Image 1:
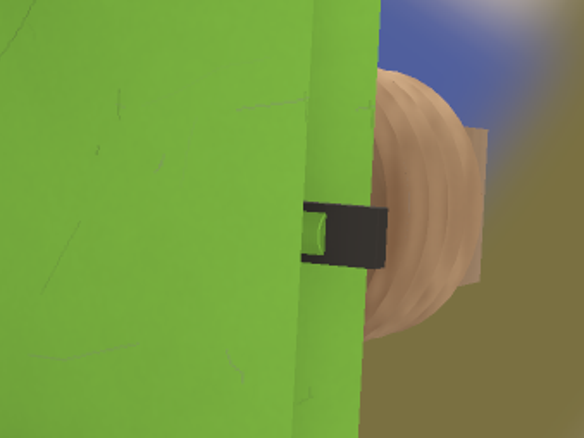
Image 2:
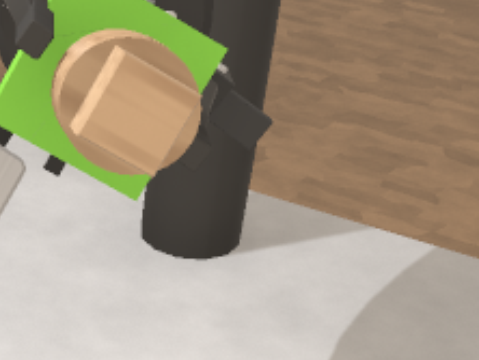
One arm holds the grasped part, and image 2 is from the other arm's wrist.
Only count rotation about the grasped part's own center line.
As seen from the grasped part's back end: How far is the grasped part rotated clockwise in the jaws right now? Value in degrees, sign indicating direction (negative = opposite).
5
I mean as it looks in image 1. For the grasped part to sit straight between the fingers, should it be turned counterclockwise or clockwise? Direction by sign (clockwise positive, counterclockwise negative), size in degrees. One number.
-5
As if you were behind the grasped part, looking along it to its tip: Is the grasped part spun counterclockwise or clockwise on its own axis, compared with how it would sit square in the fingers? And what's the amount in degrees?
5 degrees clockwise
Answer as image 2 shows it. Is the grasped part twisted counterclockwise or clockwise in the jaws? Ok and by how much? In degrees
5 degrees counterclockwise
